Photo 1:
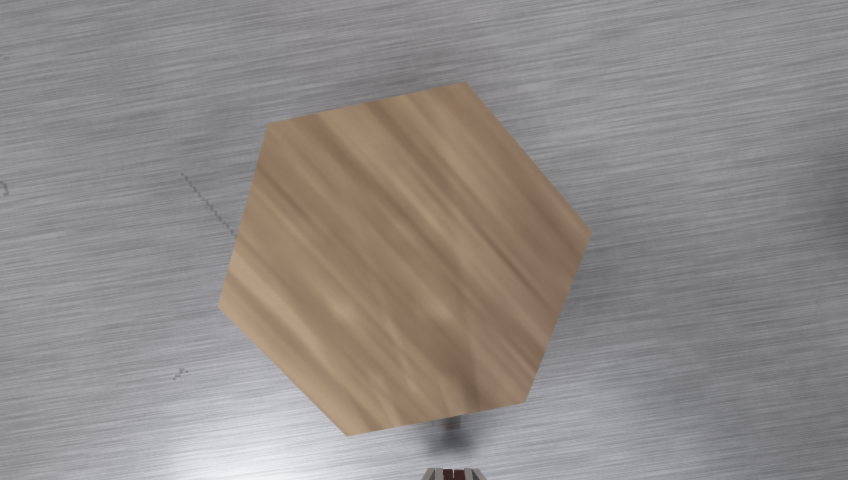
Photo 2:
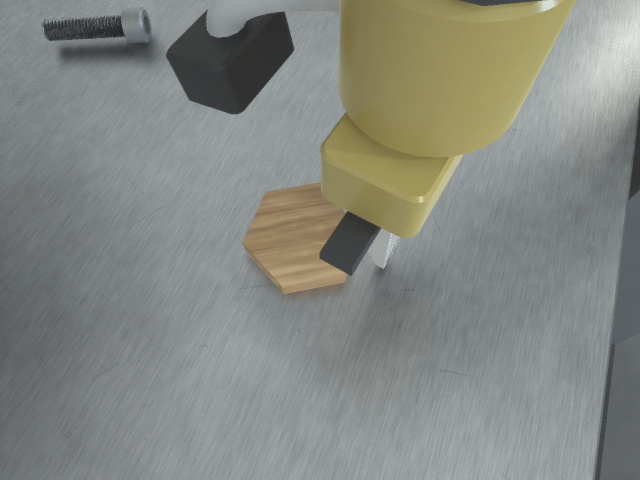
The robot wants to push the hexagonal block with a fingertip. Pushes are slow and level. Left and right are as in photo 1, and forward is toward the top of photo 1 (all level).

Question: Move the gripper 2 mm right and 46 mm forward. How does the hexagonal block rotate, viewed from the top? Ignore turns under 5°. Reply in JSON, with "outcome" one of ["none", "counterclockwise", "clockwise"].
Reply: {"outcome": "counterclockwise"}
